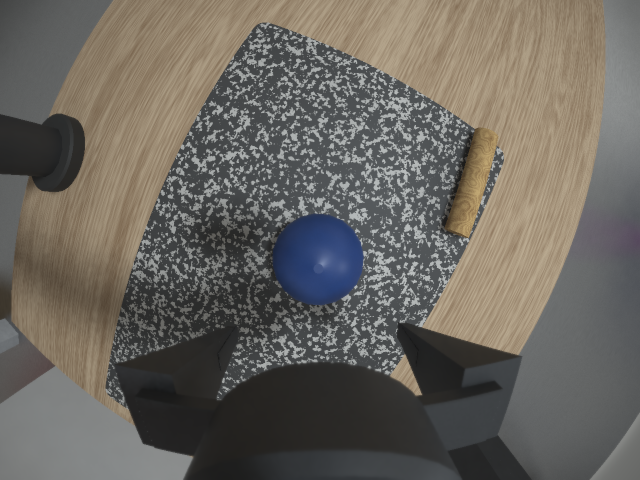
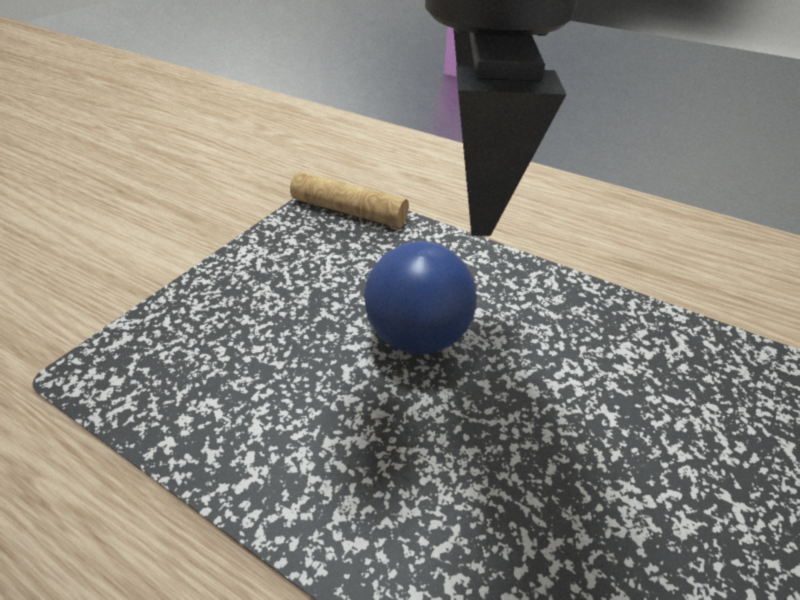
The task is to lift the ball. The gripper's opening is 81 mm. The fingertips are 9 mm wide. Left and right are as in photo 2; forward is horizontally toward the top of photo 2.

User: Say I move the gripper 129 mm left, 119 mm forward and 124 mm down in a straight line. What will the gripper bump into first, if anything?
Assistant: The wooden rod
